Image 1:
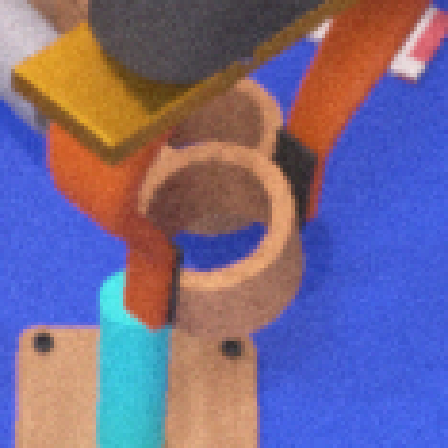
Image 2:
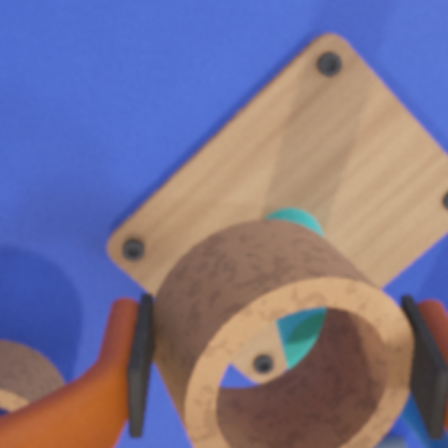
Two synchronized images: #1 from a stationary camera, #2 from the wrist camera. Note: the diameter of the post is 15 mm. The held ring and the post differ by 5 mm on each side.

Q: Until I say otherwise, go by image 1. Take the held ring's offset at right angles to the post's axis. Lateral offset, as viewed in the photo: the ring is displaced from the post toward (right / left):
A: Right
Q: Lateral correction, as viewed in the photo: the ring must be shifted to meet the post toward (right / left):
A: Left
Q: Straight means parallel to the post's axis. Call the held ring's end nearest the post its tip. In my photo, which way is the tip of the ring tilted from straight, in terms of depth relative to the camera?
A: Away from the camera
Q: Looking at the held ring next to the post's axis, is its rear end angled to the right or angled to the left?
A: left
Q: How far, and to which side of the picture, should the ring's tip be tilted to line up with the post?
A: 11° to the left
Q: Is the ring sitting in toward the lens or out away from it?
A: out
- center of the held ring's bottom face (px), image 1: [222, 267]
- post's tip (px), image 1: [136, 297]
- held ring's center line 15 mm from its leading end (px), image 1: [212, 228]
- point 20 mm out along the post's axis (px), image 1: [140, 233]
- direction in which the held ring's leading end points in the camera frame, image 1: [0.12, 0.35, 0.93]
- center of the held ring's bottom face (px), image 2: [252, 317]
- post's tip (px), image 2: [328, 350]
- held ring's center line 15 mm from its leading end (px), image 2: [289, 369]
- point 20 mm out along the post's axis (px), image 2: [354, 420]
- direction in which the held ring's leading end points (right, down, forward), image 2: [-0.32, -0.40, 0.86]
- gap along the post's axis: 7.0 mm
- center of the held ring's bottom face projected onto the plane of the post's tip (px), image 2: [247, 297]
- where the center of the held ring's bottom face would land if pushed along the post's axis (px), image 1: [220, 290]
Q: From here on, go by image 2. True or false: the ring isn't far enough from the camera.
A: True
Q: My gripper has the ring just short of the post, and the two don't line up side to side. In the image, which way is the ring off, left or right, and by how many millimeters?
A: Left, 10.3 mm
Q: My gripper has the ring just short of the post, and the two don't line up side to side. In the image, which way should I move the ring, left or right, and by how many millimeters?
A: Right, 10.3 mm
